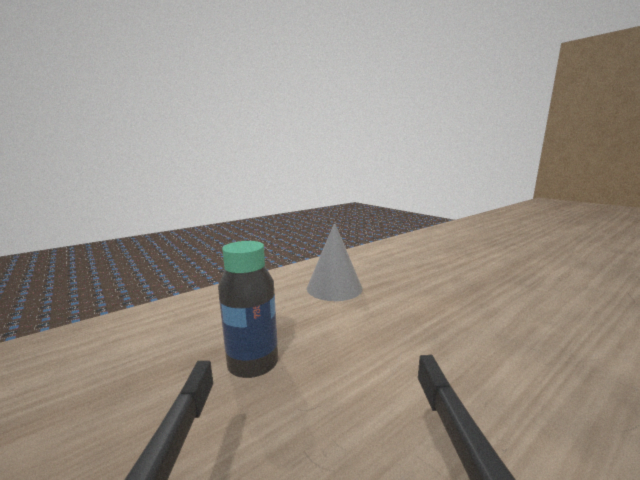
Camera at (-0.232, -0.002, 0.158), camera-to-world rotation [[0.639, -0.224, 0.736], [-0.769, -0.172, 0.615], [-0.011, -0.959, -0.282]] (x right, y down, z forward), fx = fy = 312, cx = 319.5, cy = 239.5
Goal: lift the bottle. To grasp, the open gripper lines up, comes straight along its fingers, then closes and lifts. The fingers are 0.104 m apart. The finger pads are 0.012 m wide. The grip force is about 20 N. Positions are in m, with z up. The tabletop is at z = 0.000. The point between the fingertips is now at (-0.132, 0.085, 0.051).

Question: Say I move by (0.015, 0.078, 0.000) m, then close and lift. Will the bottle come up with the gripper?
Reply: No

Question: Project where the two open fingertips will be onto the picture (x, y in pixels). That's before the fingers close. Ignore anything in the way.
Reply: (168, 312) and (318, 309)

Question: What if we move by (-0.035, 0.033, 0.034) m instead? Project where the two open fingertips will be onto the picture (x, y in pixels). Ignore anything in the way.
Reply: (94, 319) and (324, 314)

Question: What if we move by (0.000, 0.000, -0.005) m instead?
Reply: (213, 380) and (417, 375)
